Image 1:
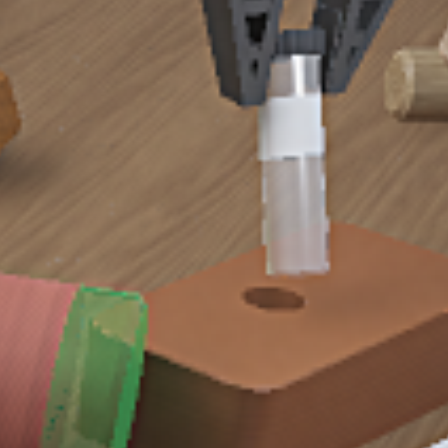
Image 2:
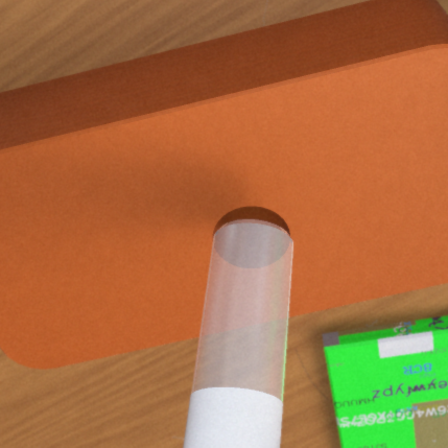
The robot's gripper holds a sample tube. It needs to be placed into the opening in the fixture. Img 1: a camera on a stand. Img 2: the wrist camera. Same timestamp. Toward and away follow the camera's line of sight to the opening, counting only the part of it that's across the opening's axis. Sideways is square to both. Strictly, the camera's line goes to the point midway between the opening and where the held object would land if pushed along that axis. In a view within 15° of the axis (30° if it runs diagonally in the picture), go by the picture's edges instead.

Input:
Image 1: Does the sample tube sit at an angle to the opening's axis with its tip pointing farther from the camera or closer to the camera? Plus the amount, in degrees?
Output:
Closer, 23 deg
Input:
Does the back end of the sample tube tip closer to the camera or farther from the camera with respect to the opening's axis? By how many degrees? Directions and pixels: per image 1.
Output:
Farther, 23 deg
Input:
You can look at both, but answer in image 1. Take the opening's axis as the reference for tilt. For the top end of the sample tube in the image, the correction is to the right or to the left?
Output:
right
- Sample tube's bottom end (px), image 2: (254, 236)
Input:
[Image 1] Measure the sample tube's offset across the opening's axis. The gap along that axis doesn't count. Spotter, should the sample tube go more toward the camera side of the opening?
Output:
No
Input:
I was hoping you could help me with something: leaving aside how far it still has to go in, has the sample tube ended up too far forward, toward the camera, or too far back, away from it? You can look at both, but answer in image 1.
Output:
forward
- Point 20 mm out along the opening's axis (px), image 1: (289, 213)
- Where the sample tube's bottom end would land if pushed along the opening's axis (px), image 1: (291, 310)
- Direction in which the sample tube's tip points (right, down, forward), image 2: [0.07, -0.81, 0.58]
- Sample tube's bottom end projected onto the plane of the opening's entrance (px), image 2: (253, 208)
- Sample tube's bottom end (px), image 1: (297, 276)
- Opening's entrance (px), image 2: (251, 238)
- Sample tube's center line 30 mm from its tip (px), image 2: (232, 436)
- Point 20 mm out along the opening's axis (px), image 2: (251, 321)
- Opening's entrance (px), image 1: (273, 299)
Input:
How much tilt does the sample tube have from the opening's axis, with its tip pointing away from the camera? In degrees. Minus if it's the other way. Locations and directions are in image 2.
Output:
-25
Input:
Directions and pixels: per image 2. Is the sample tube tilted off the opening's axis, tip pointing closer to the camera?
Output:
Yes
